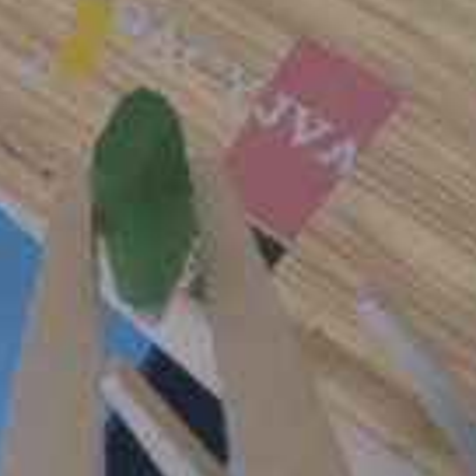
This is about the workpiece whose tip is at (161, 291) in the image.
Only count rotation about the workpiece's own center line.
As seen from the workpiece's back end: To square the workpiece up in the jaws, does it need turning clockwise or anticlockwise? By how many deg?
31.6 deg anticlockwise
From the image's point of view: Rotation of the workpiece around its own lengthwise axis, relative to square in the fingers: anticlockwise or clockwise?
clockwise
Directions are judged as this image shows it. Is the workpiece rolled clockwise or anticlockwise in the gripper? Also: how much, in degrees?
31.6 deg clockwise
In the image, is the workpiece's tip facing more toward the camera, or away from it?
away
